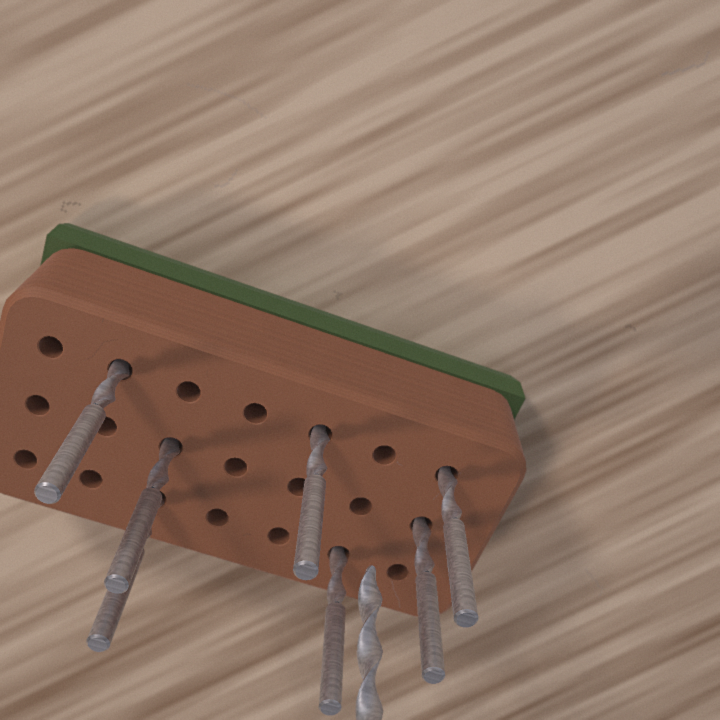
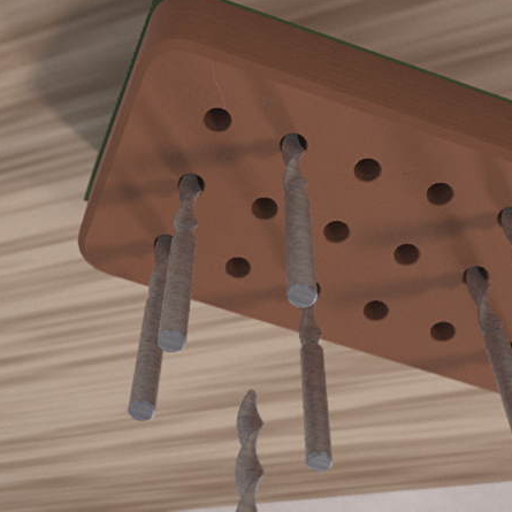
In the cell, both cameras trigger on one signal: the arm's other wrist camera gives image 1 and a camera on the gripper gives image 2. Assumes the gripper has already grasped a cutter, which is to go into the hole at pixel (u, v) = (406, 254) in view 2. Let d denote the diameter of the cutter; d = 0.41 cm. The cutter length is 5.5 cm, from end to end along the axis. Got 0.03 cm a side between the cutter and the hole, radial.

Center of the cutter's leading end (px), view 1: (370, 573)
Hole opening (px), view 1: (235, 467)
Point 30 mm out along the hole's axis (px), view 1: (210, 562)
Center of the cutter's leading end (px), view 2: (250, 400)
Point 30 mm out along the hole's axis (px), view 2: (432, 368)
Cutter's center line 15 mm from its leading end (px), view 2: (249, 468)
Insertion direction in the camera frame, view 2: [0.02, -0.45, 0.89]
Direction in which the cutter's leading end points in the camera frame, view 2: [0.02, -0.34, 0.94]
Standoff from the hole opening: 34.9 mm
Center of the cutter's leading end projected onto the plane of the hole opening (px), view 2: (252, 263)
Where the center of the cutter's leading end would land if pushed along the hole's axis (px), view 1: (371, 459)

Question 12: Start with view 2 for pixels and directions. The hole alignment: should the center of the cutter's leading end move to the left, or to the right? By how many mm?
28.5 mm right

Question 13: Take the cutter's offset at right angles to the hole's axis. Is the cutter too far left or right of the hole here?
left

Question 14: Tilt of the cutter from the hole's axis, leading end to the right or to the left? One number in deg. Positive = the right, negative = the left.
-1

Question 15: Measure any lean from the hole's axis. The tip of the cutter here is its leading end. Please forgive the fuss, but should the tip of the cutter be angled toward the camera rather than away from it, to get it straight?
Yes

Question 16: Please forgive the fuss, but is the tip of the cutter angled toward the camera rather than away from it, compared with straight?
No

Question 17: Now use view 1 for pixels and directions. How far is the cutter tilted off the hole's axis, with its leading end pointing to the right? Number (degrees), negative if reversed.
-1
